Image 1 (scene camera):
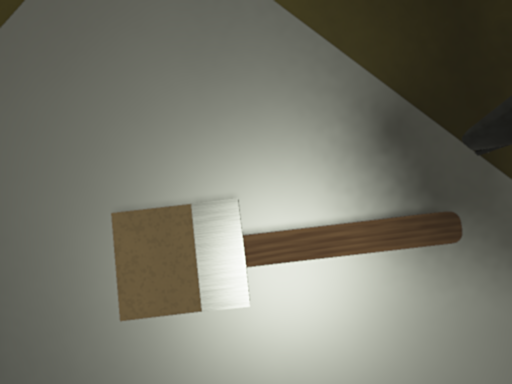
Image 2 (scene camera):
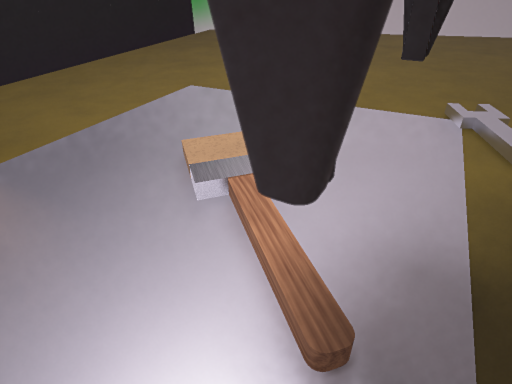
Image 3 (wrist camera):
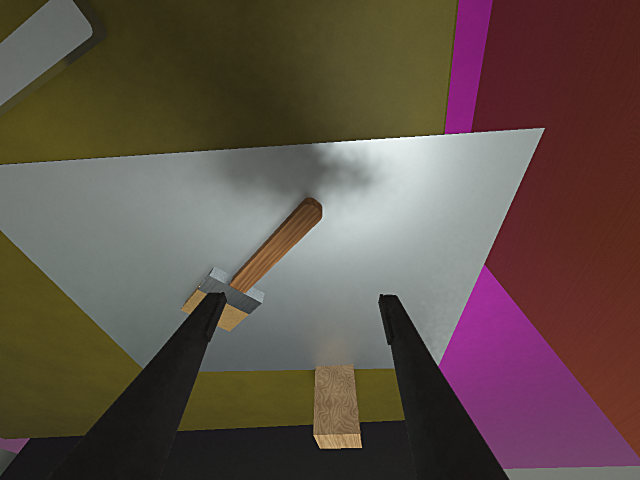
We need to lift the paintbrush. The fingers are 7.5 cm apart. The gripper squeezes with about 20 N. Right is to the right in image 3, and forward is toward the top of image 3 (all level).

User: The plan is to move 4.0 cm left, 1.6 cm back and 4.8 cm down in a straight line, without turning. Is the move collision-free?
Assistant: Yes.
